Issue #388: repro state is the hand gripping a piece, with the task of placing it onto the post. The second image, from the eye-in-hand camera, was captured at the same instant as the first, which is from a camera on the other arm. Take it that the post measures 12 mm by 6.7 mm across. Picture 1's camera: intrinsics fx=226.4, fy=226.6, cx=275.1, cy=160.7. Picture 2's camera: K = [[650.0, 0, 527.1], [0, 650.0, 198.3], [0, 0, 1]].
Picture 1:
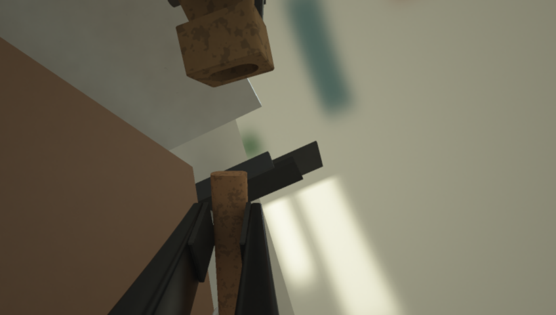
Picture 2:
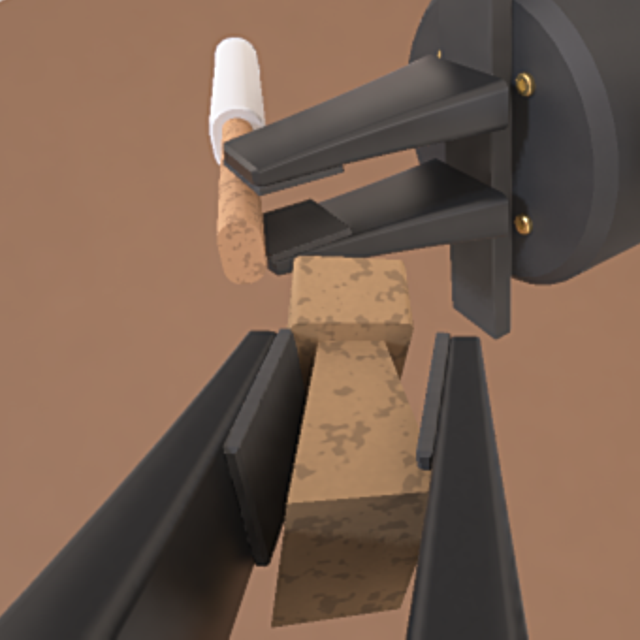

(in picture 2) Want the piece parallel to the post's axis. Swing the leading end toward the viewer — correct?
No
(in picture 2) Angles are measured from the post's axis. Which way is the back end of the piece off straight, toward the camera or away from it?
Away from the camera, by 12°.
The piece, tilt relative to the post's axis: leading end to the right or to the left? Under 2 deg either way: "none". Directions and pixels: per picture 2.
Right
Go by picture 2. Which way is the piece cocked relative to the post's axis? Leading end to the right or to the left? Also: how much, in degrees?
Right, 7 deg
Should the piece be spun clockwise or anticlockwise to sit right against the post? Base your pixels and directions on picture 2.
anticlockwise
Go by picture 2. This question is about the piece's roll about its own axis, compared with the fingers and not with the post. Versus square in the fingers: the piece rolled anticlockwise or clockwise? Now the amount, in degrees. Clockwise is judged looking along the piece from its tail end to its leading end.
Clockwise, 14 deg
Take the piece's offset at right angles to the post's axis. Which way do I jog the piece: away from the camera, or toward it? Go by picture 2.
away
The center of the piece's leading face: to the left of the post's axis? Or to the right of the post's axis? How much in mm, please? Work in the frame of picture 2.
Right, 12.8 mm
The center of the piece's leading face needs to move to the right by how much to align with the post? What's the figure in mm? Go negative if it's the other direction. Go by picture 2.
-12.8
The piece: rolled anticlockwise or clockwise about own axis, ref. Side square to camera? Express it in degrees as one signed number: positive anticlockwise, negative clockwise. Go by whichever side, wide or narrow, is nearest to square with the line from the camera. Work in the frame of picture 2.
-8
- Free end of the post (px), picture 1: (228,173)
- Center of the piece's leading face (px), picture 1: (233,73)
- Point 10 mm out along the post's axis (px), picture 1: (227,143)
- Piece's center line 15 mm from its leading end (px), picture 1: (220,11)
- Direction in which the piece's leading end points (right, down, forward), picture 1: [0.20, 0.98, 0.07]
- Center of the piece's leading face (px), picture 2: (343,309)
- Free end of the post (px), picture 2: (242,253)
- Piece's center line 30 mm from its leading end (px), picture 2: (350,533)
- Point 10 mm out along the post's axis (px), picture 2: (243,285)
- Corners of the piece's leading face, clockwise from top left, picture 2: (294,253), (405,258), (383,355), (284,356)
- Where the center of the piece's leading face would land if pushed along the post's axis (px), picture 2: (319,214)
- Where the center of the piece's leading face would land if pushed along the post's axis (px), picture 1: (237,185)
